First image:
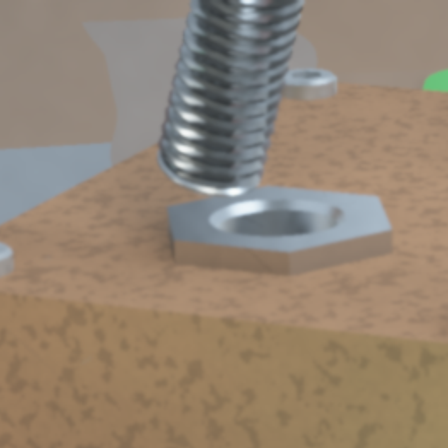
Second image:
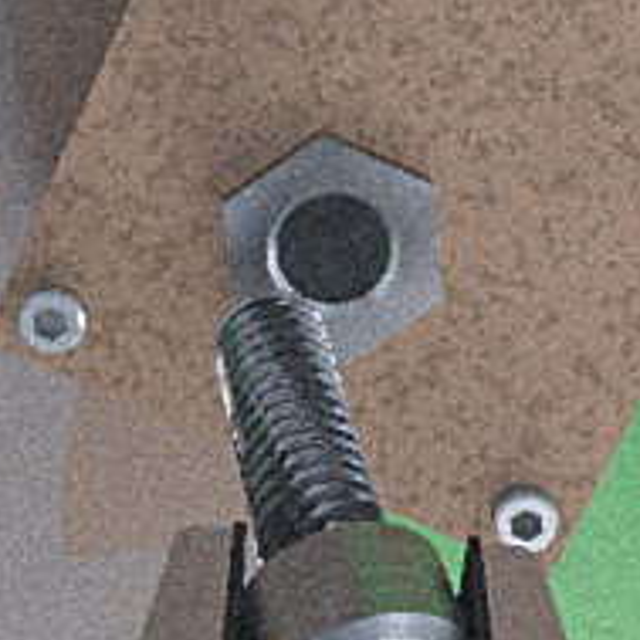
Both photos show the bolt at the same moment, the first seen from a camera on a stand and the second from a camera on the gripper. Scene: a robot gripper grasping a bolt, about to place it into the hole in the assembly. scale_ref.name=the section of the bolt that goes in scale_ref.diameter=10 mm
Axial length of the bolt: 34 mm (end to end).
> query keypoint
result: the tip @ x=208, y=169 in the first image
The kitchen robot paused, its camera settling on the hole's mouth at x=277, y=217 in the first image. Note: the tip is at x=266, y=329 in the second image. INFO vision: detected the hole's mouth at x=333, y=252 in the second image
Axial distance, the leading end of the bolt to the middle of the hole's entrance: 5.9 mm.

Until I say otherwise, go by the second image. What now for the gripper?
Swing the bolt's rear end 15° to the left and 15° toward the viewer, pivoting on its tip. Move the bolt 5.8 mm to the right and 4.9 mm toward the viewer. Then slide it straight in.
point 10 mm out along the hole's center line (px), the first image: x=274, y=111
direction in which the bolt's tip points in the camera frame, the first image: [-0.24, 0.77, 0.60]
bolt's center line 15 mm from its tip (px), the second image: x=303, y=468
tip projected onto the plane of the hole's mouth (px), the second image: x=269, y=298
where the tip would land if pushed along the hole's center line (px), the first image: x=210, y=232
